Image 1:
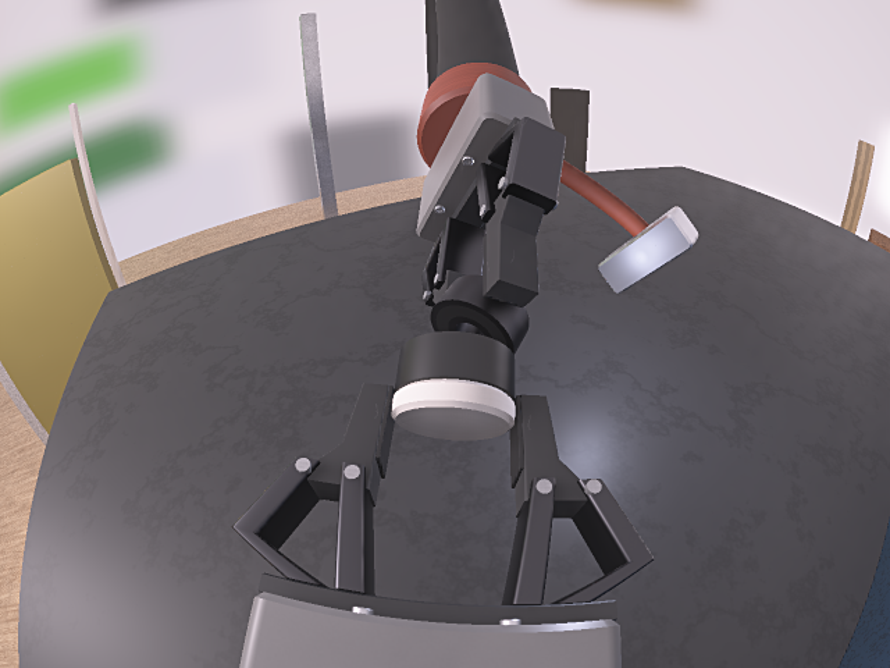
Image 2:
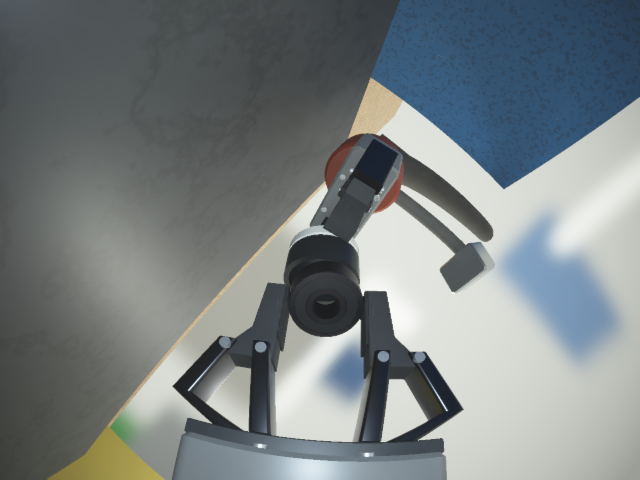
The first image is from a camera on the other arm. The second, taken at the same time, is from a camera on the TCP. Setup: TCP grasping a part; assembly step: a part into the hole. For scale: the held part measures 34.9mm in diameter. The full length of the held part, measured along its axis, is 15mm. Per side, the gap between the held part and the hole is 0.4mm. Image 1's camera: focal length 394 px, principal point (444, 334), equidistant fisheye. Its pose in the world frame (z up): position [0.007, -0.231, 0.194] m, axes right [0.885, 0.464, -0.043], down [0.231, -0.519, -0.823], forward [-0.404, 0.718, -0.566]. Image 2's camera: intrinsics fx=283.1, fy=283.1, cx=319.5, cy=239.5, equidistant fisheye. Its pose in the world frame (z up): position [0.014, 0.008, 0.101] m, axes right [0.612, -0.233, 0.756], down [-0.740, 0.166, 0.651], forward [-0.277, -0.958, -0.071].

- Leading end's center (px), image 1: (470, 336)
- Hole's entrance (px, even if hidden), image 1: (457, 360)
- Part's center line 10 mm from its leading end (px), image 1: (482, 318)
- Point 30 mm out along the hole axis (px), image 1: (461, 292)
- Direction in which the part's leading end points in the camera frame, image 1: [-0.50, 0.69, -0.52]
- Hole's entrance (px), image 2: (321, 282)
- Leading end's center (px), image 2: (325, 292)
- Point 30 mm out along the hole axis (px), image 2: (316, 330)
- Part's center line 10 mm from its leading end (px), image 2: (326, 302)
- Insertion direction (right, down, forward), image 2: [0.08, -0.66, 0.74]
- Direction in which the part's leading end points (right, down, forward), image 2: [-0.01, -0.27, 0.96]
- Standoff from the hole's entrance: 10 mm
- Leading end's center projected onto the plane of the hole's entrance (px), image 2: (326, 278)
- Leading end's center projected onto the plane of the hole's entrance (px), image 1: (469, 359)
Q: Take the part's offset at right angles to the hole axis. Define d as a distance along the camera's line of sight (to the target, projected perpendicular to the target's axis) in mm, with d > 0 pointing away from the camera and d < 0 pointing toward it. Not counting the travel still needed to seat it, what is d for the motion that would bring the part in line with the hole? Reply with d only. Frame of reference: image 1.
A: 1
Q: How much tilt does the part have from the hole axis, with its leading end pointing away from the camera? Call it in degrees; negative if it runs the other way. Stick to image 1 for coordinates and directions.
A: -8
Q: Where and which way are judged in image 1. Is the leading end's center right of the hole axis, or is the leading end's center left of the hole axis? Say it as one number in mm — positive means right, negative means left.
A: 4
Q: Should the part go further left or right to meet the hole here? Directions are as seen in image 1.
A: left
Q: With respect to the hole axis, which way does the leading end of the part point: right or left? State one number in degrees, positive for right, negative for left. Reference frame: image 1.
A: -26
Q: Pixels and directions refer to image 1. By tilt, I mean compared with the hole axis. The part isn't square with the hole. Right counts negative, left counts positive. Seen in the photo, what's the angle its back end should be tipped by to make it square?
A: 26°
